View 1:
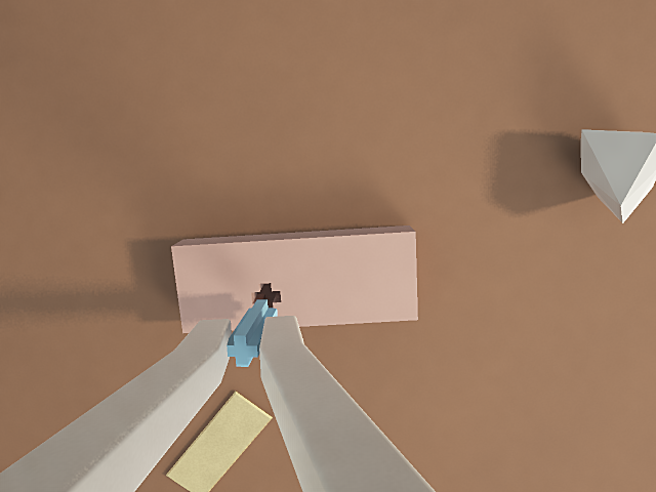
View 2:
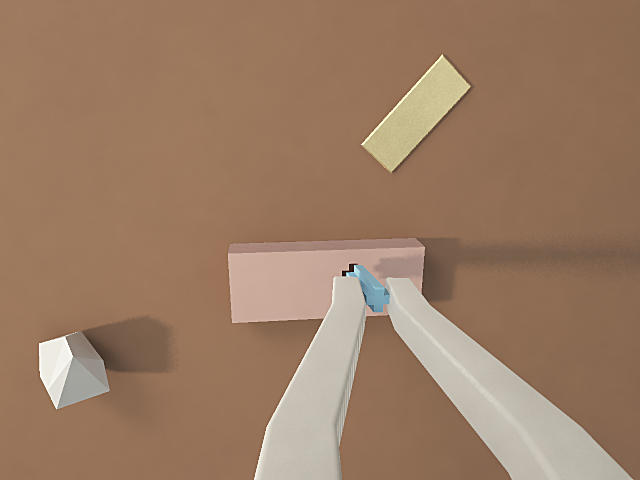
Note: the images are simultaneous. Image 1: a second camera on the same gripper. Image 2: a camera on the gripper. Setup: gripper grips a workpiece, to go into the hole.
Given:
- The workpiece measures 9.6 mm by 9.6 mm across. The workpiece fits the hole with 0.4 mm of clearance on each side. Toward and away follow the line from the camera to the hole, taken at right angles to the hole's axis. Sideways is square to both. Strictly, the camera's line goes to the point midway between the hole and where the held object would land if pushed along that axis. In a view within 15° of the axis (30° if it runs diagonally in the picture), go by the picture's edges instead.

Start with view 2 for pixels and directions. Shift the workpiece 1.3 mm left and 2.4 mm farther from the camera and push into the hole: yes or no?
No. Swing the workpiece's rear end 6° left, pivoting on its tip. Twist it 2° counterclockwise, as seen from its rear end. Then make that move, and guide it straight in.
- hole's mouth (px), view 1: (266, 297)
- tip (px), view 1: (263, 312)
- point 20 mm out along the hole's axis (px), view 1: (257, 317)
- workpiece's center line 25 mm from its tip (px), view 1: (243, 347)
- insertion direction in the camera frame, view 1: [0.01, -0.20, 0.98]
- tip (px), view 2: (357, 275)
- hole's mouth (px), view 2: (353, 274)
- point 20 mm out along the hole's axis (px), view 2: (363, 293)
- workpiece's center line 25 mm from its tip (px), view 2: (377, 297)
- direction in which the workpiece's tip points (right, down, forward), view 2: [-0.21, -0.24, 0.95]
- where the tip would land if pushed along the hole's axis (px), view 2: (353, 268)
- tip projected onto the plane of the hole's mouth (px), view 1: (266, 304)
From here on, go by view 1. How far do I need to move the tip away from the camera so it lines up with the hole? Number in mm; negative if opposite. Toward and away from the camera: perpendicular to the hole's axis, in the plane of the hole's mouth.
-2.5
